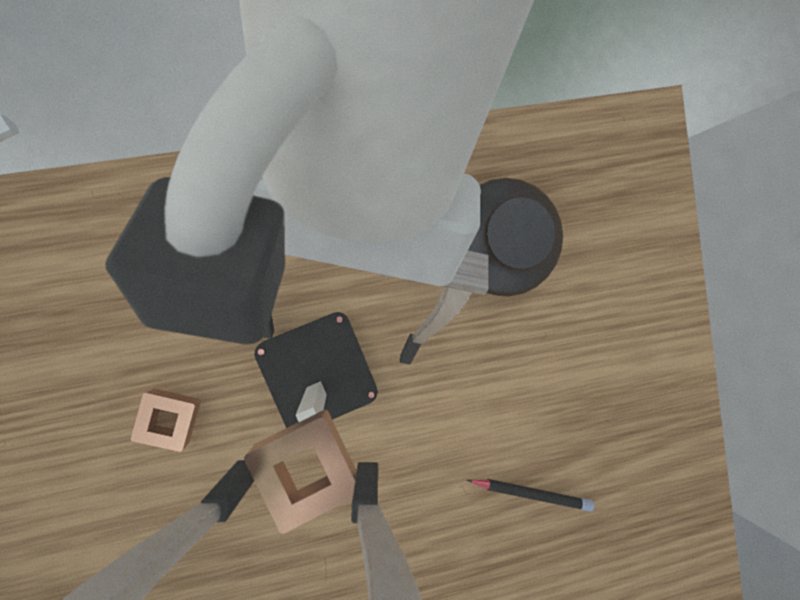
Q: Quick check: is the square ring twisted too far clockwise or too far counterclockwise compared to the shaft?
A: counterclockwise
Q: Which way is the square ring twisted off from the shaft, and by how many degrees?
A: Counterclockwise, 3°
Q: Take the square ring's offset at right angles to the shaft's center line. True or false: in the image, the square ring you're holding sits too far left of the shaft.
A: False
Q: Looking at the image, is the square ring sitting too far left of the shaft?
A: No
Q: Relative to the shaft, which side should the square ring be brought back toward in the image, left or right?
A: Left
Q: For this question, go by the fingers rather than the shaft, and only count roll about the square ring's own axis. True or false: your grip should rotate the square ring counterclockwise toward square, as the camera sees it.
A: False
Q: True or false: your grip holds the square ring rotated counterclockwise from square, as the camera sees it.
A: True
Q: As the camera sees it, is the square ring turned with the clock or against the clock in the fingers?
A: against
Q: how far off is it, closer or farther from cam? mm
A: closer, 4 mm
